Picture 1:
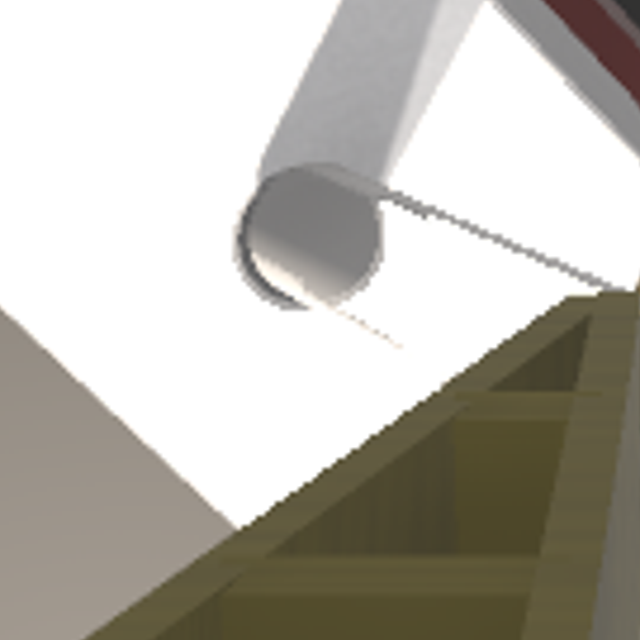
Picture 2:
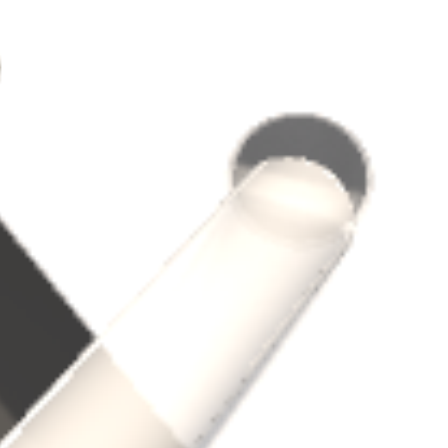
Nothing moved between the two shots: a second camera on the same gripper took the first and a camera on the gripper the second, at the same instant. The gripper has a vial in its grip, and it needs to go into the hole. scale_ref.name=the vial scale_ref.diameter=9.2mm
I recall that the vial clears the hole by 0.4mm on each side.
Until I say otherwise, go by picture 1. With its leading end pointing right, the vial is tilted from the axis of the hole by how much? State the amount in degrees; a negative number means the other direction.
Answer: -20
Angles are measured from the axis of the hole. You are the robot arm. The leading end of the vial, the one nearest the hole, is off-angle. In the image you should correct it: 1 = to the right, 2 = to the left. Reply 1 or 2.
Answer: 1
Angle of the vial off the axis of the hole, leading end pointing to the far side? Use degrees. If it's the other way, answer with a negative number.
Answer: 6
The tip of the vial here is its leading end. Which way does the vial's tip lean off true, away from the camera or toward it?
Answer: Away
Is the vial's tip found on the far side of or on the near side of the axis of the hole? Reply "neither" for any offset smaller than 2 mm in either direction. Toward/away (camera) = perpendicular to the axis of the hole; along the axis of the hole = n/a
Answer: neither
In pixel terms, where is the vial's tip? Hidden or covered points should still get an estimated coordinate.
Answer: [307, 225]
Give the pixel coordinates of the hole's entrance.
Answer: [309, 238]
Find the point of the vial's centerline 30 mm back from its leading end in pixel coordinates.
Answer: [492, 319]
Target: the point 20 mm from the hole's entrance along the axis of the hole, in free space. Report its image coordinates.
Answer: [319, 351]
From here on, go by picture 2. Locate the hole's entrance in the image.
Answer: [299, 181]
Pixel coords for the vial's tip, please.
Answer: [300, 208]
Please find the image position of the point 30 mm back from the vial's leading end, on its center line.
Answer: [131, 409]
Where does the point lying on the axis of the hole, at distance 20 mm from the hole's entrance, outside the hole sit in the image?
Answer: [296, 288]
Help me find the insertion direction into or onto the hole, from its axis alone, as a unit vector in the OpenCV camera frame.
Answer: [0.23, -0.28, 0.93]
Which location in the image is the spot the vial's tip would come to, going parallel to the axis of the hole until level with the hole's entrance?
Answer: [300, 200]
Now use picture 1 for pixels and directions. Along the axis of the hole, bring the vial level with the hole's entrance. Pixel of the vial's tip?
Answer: [306, 217]
